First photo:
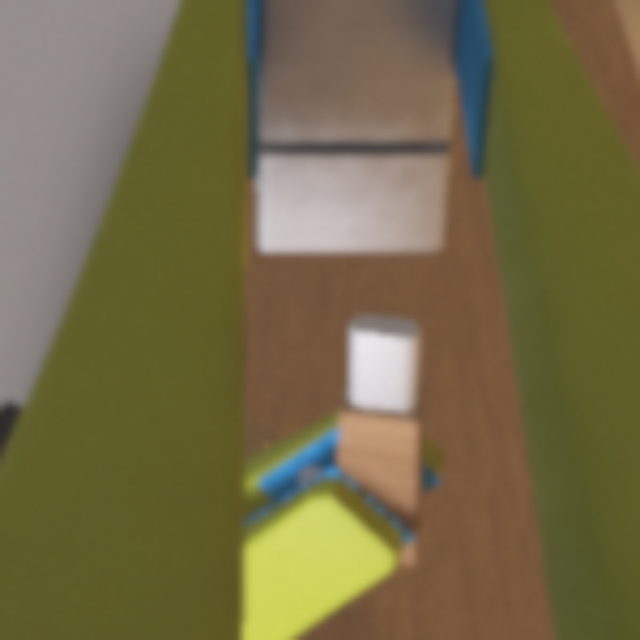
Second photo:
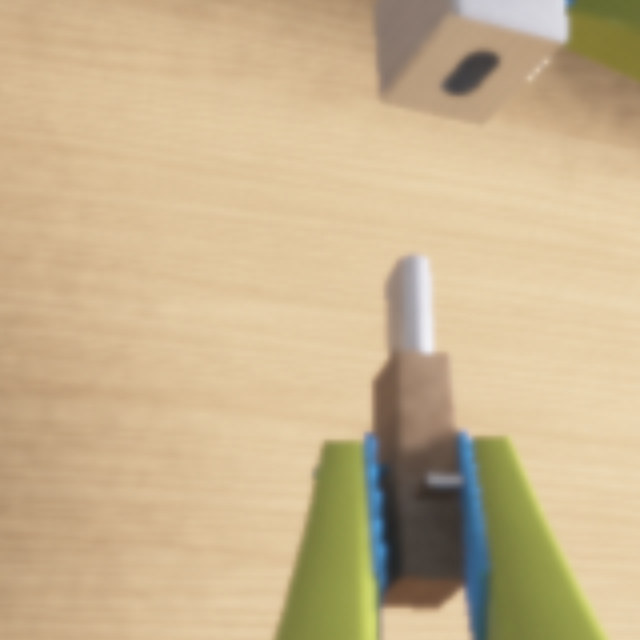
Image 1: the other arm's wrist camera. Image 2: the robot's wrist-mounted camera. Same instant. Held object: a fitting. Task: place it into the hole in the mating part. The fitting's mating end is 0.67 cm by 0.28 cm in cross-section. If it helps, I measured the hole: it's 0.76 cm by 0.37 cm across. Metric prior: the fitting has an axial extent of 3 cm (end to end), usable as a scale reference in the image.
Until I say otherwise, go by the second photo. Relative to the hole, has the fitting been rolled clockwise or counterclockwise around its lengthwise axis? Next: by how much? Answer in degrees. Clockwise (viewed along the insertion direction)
10 deg counterclockwise

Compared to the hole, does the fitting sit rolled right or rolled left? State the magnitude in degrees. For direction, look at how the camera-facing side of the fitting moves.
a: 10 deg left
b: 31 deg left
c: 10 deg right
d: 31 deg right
a

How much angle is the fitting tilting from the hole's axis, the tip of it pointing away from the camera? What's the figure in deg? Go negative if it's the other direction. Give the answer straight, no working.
0

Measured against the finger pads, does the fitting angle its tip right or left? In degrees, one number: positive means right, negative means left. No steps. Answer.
0

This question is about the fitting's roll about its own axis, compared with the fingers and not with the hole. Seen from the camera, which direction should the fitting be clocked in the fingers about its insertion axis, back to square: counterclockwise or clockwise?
counterclockwise

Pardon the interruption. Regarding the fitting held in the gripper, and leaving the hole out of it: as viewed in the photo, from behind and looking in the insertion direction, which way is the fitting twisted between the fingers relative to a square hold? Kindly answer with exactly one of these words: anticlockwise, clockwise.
clockwise

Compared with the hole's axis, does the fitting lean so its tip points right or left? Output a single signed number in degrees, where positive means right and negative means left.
1

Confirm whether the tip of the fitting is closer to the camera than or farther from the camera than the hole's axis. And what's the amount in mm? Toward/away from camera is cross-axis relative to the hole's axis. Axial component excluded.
1.1 mm farther

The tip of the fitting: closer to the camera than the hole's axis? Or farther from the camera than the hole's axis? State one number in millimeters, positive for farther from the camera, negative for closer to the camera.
1.1

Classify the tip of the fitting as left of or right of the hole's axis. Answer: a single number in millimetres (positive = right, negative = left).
-7.0

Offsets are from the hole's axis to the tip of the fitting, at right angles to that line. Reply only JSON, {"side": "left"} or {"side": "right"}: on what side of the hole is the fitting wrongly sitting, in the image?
{"side": "left"}
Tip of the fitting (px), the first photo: [385, 327]
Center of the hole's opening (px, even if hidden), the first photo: [347, 209]
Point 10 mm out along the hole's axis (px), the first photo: [344, 295]
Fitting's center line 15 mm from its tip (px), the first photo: [380, 436]
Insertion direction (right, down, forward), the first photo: [0.00, -0.84, -0.54]
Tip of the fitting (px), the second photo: [406, 270]
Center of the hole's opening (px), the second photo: [470, 73]
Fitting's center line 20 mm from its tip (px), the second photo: [415, 479]
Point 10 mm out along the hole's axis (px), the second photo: [477, 168]
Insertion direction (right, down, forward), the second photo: [-0.03, -0.95, 0.32]
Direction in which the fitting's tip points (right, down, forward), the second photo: [-0.02, -0.95, 0.31]
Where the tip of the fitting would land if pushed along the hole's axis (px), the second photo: [395, 87]
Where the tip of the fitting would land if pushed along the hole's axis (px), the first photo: [393, 170]
